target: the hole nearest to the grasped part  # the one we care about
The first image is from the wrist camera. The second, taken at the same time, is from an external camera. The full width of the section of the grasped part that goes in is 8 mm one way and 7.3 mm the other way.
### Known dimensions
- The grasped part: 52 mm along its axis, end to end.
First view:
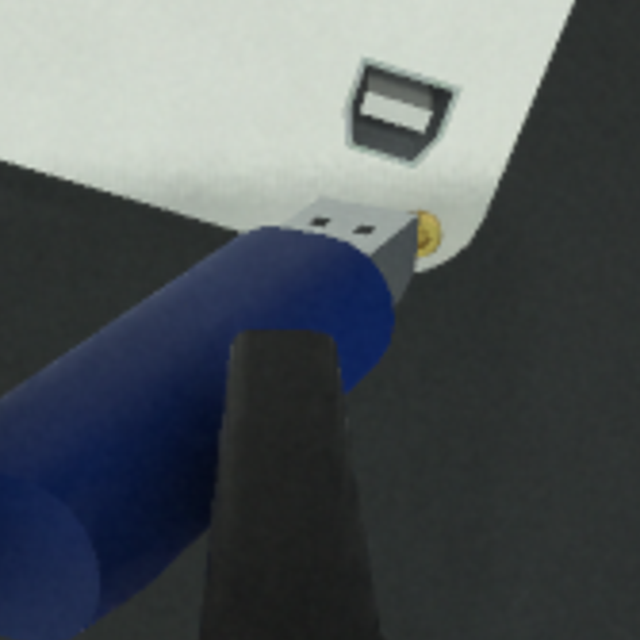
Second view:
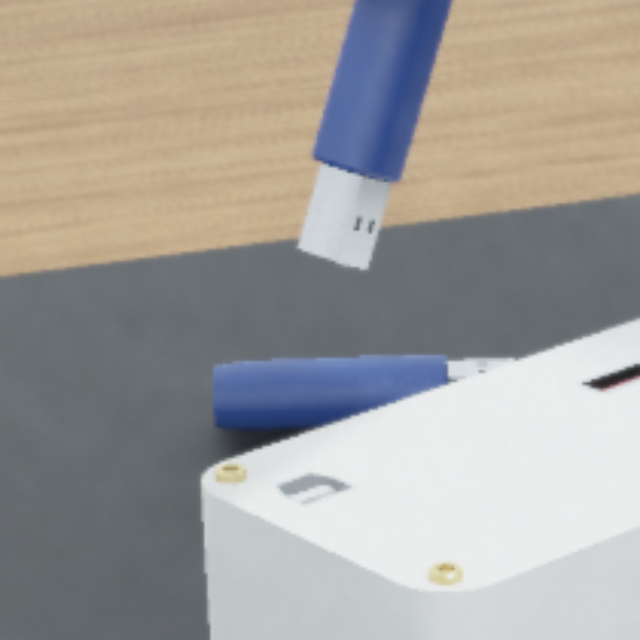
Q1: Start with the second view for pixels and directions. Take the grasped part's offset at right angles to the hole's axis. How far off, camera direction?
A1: 1 mm too far from the camera.

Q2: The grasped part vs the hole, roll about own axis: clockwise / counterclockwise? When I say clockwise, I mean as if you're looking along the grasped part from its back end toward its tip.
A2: counterclockwise

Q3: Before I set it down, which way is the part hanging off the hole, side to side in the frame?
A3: Right

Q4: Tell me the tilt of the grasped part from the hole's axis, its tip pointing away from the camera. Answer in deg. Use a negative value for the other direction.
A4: -15
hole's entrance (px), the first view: (396, 115)
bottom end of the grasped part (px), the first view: (368, 249)
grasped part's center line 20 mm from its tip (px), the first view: (257, 339)
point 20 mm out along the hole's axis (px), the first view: (400, 208)
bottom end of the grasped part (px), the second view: (330, 259)
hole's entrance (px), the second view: (311, 487)
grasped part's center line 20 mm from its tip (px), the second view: (372, 111)
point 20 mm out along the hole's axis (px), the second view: (306, 352)
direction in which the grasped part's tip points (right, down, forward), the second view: [-0.27, 0.93, 0.25]
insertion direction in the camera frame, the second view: [0.05, 0.87, 0.49]
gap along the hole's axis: 3.3 cm
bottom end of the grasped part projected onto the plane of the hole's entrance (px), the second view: (337, 484)
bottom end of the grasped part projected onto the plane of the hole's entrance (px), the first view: (366, 89)

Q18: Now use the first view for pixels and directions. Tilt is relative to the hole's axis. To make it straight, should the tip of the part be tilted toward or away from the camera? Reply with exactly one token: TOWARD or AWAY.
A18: TOWARD

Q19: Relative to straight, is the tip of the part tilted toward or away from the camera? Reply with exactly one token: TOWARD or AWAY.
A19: AWAY
